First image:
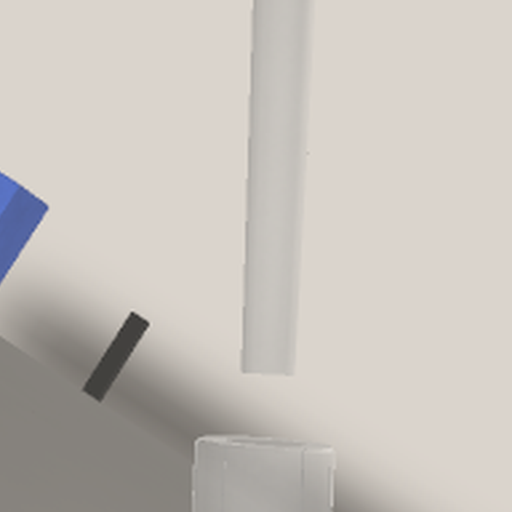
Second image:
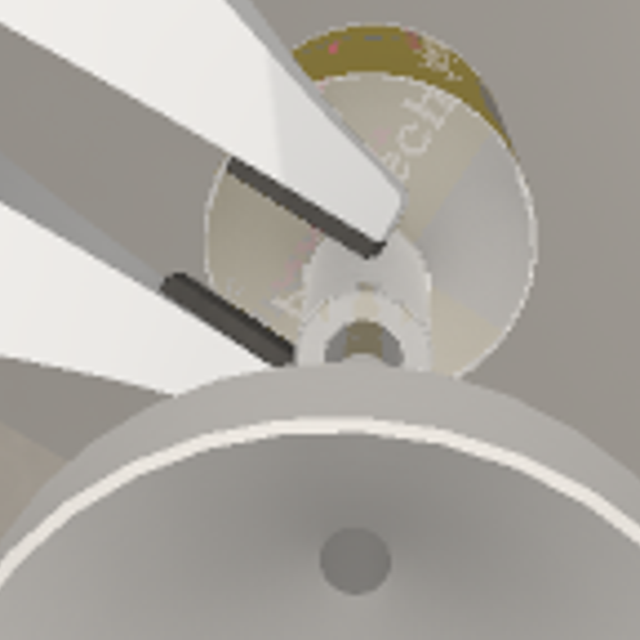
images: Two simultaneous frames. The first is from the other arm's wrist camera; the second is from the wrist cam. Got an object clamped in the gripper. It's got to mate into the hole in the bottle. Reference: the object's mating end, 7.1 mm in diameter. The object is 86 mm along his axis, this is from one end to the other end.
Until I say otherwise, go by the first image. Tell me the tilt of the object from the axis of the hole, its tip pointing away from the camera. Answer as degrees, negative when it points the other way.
0
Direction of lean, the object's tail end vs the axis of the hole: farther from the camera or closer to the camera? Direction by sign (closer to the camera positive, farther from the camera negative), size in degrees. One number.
0
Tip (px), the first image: (267, 374)
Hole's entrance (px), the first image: (264, 442)
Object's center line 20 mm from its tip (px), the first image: (276, 188)
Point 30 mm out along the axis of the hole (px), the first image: (276, 161)
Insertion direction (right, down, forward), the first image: [-0.06, 0.99, -0.13]
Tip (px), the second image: (362, 380)
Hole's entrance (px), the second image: (363, 359)
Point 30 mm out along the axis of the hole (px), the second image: (359, 458)
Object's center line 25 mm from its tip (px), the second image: (359, 467)
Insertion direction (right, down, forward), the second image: [0.11, -0.17, 0.98]
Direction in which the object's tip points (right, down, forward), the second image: [0.11, -0.17, 0.98]
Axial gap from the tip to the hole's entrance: 7 mm
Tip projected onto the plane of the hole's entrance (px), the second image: (363, 359)
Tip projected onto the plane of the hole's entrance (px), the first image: (264, 442)
